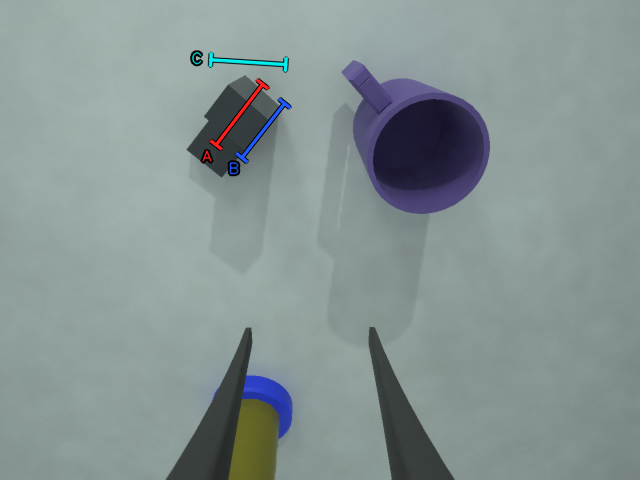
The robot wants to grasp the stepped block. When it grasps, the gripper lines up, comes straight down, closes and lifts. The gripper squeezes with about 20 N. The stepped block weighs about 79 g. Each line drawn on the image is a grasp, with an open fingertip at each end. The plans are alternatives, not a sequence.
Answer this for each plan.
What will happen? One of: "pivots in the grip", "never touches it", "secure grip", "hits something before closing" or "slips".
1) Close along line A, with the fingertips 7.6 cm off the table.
never touches it
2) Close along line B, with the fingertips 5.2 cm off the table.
secure grip
